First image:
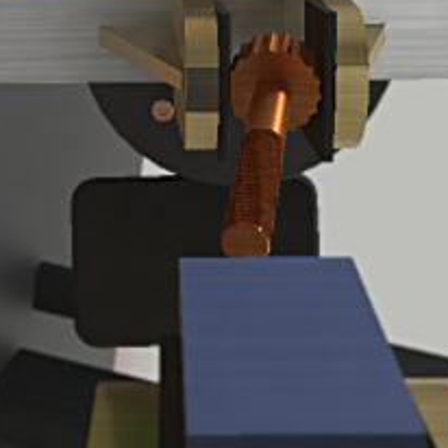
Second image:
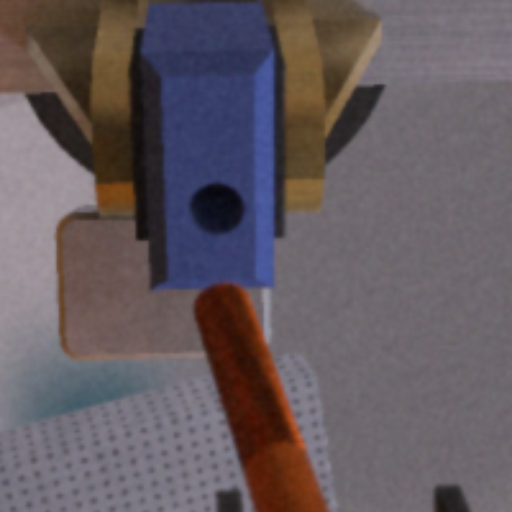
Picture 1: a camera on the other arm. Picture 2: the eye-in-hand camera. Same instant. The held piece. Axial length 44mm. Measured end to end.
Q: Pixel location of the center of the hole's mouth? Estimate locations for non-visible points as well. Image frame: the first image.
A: (268,358)
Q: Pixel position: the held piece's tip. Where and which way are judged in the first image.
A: (245,245)
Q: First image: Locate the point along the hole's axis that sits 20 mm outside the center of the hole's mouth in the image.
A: (249,266)
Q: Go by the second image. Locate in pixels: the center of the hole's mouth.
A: (216,209)
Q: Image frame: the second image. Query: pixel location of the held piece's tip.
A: (220,304)
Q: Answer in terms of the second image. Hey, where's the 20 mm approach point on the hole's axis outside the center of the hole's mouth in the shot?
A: (220,280)
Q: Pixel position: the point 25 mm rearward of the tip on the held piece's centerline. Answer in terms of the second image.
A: (283,488)
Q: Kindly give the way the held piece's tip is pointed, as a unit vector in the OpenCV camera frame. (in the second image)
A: [-0.19, -0.55, 0.81]
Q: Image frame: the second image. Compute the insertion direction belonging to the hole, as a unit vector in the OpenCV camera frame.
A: [0.00, -0.36, 0.93]
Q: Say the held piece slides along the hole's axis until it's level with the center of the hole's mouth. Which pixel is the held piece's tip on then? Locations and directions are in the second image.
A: (216,211)
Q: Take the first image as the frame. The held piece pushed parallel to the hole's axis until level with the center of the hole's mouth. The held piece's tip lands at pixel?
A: (267,356)
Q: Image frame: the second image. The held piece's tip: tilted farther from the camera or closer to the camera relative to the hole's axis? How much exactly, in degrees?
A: closer, 13°
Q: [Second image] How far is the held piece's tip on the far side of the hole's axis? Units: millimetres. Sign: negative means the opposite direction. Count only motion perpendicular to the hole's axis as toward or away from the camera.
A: 0.2
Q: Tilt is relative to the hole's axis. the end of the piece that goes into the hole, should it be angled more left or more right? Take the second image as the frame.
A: right
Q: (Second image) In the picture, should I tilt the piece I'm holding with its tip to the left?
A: No
